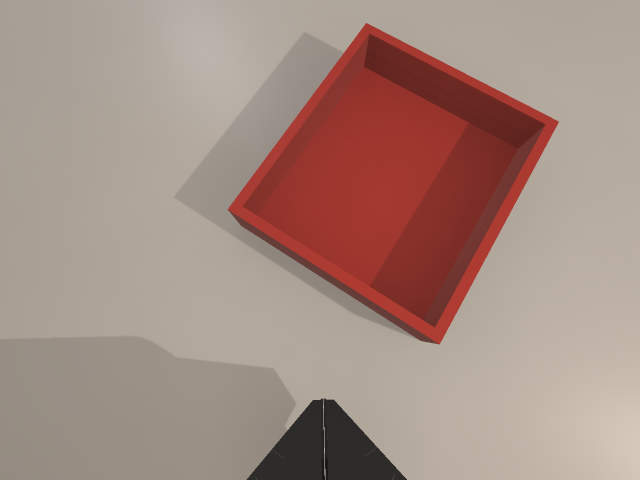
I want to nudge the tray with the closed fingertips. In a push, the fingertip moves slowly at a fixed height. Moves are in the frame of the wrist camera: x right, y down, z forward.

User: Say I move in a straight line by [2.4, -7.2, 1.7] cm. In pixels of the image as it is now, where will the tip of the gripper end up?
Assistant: [383, 209]

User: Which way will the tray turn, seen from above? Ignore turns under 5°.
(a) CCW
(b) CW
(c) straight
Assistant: c
